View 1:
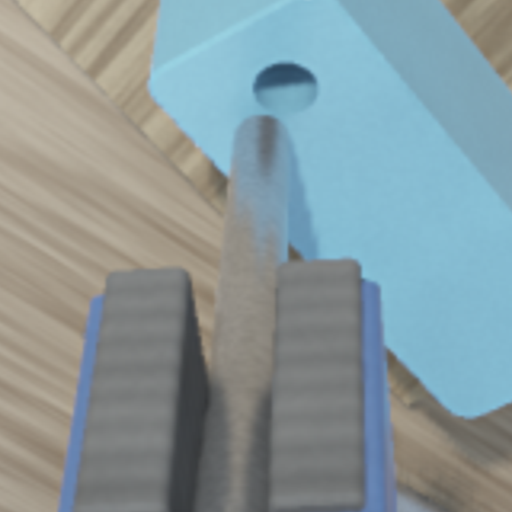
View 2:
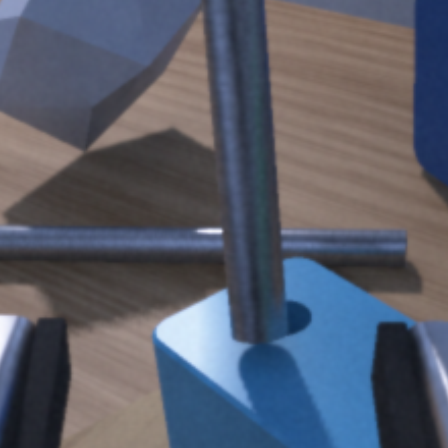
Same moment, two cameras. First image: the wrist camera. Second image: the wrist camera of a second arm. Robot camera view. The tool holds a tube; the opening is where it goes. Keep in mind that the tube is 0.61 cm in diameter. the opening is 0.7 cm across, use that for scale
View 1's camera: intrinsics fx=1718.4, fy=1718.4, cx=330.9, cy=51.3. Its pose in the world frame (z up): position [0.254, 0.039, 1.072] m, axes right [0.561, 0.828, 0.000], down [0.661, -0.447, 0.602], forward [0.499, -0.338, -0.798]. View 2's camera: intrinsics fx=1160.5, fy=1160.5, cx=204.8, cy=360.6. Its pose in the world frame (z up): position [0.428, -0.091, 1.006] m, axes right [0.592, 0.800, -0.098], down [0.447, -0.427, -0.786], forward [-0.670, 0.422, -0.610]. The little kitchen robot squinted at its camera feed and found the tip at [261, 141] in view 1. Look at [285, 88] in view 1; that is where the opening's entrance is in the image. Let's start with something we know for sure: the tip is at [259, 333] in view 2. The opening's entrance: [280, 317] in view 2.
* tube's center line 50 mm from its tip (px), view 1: [245, 384]
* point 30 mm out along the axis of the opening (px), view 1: [278, 291]
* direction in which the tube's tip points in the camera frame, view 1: [-0.01, -0.34, 0.94]
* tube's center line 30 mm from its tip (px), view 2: [236, 45]
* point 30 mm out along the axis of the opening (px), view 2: [262, 65]
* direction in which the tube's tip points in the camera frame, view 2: [0.09, 0.93, 0.35]
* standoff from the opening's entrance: 2 mm
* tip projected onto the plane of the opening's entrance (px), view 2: [261, 349]
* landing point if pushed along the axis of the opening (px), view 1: [262, 128]
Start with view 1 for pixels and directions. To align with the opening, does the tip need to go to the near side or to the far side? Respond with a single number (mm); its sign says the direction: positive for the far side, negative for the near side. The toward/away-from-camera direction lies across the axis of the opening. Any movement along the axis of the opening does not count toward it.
-6
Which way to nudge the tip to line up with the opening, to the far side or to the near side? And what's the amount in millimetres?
near side, 6 mm
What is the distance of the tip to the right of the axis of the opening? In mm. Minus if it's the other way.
-2
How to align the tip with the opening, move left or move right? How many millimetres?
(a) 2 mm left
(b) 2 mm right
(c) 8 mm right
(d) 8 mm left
b
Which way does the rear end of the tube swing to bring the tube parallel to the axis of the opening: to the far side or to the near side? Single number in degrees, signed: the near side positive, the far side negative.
-17.5
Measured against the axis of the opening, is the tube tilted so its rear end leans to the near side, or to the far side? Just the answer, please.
near side
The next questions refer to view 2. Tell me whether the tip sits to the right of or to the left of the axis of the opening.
left
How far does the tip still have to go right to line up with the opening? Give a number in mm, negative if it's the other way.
2
